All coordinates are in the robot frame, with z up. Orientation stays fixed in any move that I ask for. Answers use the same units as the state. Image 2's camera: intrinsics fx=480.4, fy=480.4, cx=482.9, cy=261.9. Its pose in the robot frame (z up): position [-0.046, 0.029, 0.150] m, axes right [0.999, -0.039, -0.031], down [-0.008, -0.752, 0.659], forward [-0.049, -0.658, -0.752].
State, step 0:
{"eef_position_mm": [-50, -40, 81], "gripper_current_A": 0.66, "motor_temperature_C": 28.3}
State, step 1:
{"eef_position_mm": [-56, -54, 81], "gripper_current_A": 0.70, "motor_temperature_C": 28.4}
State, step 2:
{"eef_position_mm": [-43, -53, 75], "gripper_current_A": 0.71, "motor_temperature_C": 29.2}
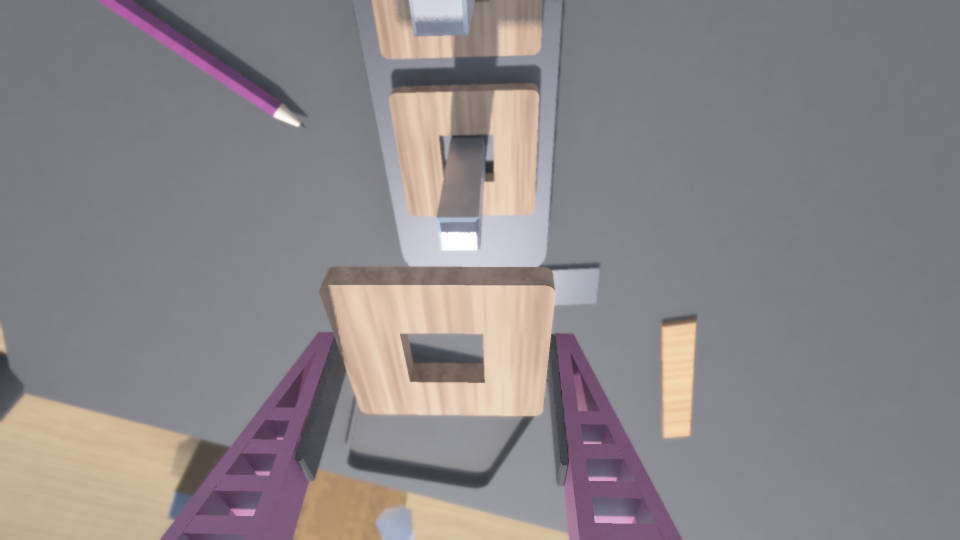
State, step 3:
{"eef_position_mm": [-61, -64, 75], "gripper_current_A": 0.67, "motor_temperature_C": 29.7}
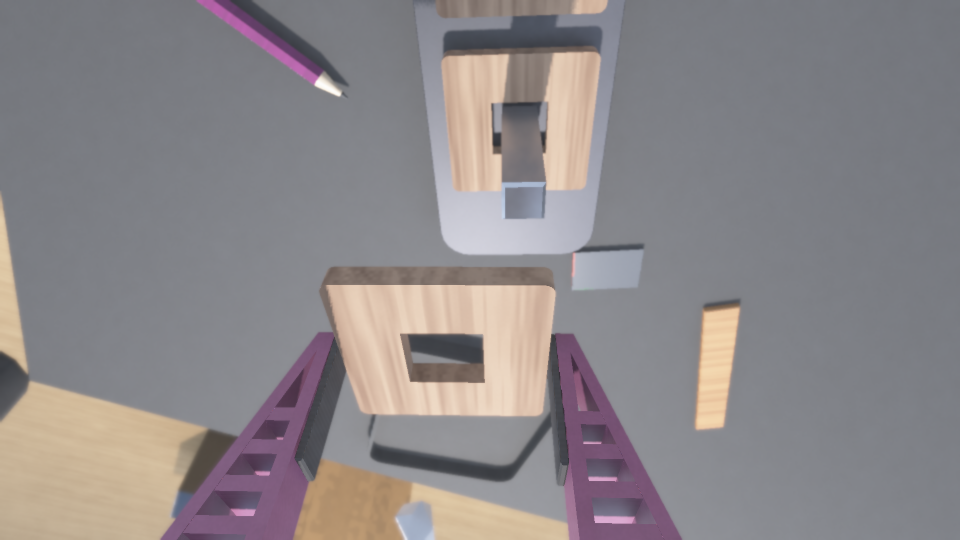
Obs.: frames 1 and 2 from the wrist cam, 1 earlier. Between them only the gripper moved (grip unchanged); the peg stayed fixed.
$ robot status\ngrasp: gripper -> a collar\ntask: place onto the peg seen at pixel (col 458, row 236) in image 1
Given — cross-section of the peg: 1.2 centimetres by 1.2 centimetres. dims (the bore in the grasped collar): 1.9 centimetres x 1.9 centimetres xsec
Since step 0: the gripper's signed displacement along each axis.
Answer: [-11, -24, -6]
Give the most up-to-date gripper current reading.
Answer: 0.67 A
